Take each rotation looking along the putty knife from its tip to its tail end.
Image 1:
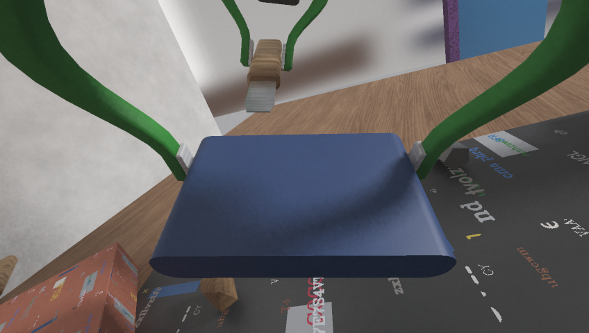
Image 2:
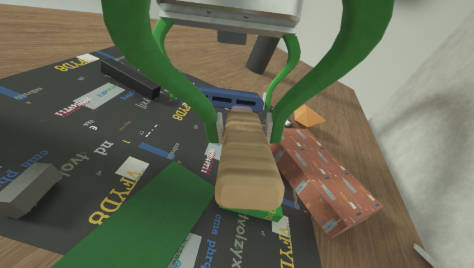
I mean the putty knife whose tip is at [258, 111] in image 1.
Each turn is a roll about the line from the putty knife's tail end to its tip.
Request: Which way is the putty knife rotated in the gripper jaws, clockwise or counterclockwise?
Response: Counterclockwise
